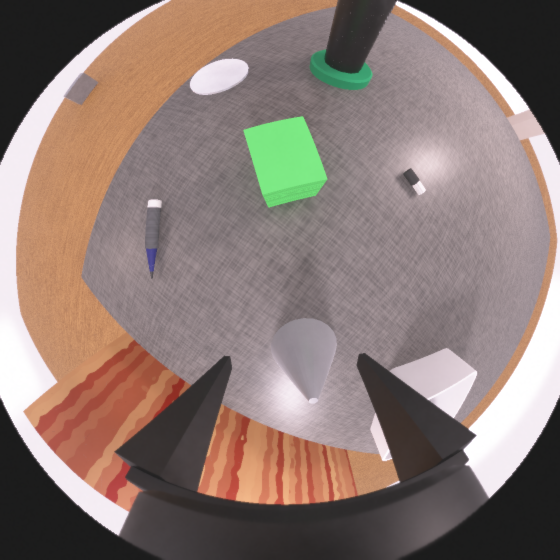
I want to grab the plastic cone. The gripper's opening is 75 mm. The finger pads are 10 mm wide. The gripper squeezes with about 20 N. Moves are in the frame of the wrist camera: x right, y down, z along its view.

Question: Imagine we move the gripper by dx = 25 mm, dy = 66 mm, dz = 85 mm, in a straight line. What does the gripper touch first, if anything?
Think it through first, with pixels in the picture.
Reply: Path of the gripper's tip: (295, 363) to (310, 382)
Height above the table: 114 mm to 43 mm
Nothing is in the way.
Answer: Nothing
